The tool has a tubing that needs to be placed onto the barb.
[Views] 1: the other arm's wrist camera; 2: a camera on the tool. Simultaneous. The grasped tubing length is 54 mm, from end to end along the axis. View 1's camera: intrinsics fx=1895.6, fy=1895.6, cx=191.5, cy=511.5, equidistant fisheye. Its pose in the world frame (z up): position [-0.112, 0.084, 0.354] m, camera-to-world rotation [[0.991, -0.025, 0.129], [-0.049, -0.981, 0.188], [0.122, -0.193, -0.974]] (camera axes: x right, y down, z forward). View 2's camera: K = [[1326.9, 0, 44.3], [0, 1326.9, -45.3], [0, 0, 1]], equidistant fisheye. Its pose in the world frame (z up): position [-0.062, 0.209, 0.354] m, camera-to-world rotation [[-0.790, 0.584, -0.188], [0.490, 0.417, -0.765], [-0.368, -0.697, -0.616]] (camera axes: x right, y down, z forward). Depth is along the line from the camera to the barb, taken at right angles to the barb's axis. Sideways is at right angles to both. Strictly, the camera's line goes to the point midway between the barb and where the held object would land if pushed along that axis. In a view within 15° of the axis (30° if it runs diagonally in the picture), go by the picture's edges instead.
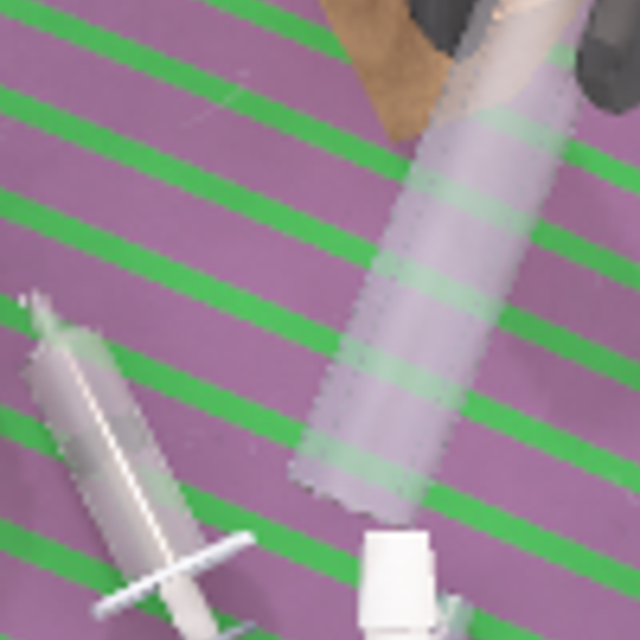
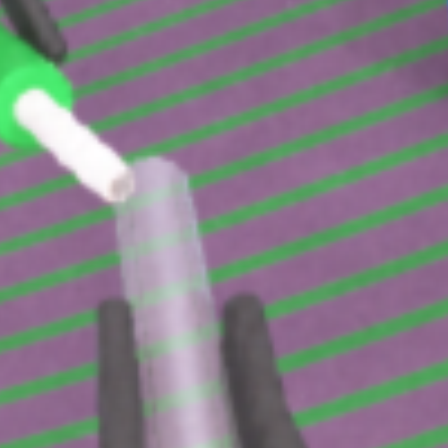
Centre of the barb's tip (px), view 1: (396, 531)
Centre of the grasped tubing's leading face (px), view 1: (348, 504)
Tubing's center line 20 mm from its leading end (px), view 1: (461, 225)
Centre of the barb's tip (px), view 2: (119, 186)
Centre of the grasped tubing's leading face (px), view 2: (150, 188)
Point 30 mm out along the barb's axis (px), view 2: (251, 305)
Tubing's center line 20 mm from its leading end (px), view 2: (165, 286)
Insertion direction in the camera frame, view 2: [-0.40, -0.26, 0.88]
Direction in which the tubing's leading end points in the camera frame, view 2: [-0.01, -0.36, 0.93]
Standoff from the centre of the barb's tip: 0.2 cm
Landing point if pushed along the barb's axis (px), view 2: (143, 182)
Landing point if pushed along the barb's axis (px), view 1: (349, 531)
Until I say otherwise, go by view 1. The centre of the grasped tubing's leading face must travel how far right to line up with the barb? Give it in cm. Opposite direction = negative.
+0.3
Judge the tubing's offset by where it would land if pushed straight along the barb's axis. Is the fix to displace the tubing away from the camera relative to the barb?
No
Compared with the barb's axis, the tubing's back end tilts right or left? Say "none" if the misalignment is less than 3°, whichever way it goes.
Right
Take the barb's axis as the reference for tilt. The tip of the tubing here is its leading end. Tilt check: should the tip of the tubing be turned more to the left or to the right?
right
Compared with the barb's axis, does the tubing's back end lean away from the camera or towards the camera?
Towards
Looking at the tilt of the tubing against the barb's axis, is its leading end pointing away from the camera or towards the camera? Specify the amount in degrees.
Away, 2°
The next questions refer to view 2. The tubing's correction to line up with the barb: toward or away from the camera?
Toward
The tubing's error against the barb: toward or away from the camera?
Away
